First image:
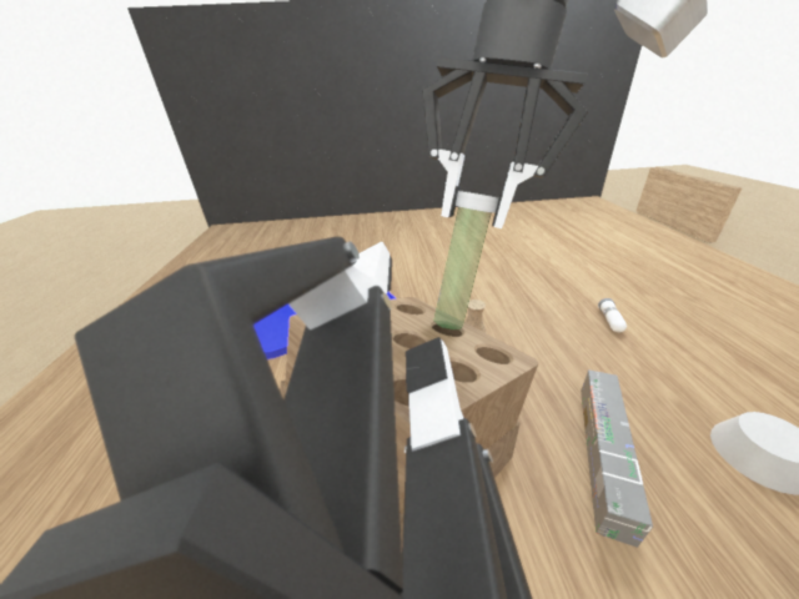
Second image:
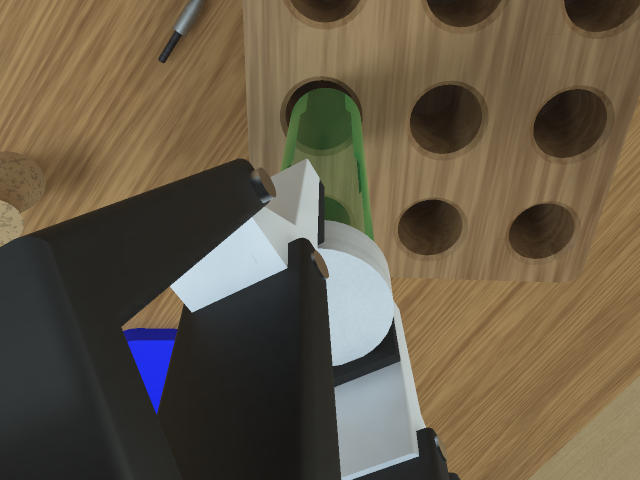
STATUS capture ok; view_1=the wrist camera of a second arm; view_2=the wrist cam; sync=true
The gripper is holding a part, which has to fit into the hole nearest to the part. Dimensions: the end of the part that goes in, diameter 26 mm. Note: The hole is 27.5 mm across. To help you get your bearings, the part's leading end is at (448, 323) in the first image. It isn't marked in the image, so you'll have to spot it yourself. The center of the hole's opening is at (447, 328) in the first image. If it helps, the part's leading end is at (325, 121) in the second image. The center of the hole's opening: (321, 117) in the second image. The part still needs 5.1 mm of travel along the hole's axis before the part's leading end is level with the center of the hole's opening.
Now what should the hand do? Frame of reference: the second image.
Shift the part 1.7 mm left. Then guide it straight in.
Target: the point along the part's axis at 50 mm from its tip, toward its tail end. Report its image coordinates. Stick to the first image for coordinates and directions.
(460, 269)
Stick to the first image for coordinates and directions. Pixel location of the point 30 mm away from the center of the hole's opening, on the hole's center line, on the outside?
(455, 297)
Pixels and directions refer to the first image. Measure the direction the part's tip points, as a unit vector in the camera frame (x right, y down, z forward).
[-0.17, 0.93, 0.33]
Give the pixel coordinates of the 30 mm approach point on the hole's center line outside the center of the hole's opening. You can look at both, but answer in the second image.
(319, 147)
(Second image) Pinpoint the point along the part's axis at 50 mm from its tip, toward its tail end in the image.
(323, 181)
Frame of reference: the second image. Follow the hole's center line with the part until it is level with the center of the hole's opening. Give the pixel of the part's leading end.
(325, 117)
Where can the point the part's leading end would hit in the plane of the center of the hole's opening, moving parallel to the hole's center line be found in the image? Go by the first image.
(446, 328)
